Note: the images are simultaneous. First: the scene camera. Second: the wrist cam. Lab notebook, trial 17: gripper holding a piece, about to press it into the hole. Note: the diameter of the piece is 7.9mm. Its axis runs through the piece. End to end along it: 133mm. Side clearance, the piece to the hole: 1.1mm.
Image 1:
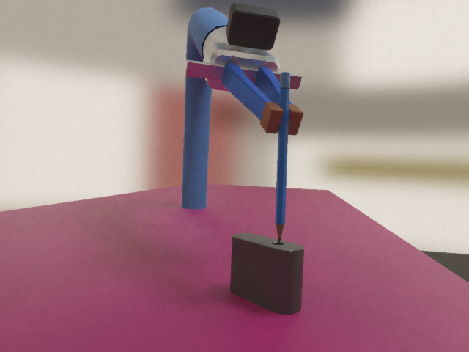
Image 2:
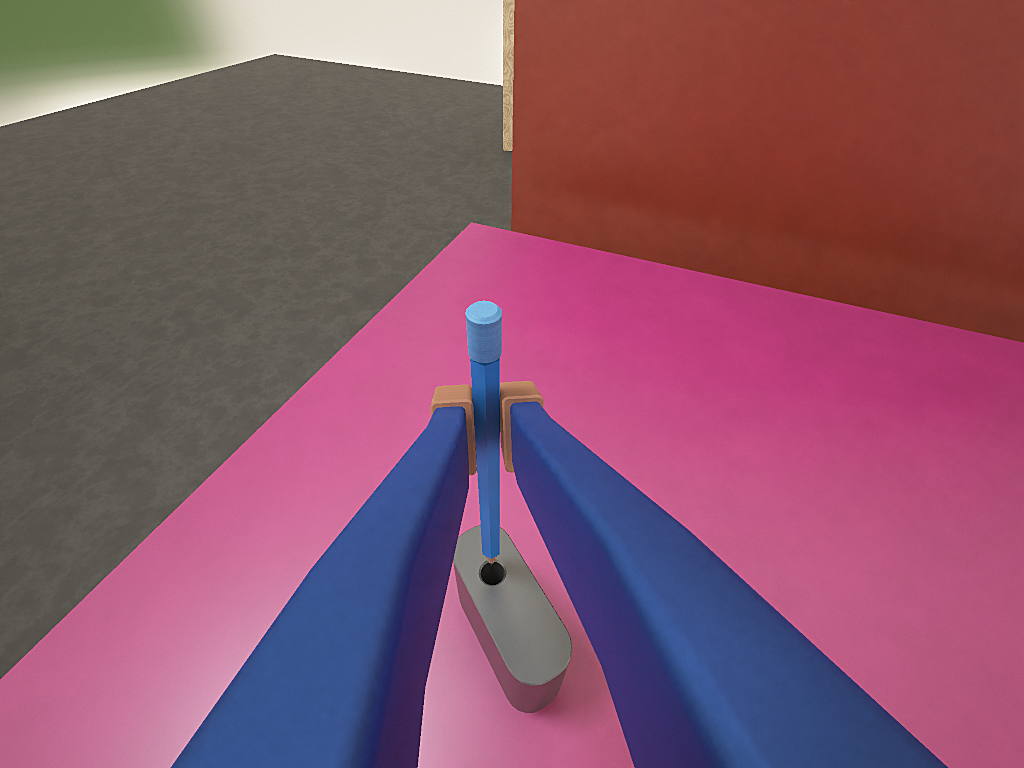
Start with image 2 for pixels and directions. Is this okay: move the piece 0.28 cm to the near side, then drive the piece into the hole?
Yes. It's already straight, so go ahead.
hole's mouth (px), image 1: (277, 243)
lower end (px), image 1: (279, 242)
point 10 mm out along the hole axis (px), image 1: (278, 230)
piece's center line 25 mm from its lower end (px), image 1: (280, 210)
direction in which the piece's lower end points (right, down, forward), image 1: [-0.03, 1.00, 0.01]
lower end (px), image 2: (491, 564)
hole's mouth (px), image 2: (492, 572)
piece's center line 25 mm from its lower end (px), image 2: (490, 537)
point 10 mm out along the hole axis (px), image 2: (492, 561)
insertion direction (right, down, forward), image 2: [-0.03, 0.70, 0.71]
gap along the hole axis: 0.13 cm
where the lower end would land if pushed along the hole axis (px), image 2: (491, 565)
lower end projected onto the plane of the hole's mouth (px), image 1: (279, 244)
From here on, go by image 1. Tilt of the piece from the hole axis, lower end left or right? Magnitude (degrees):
1 degree right
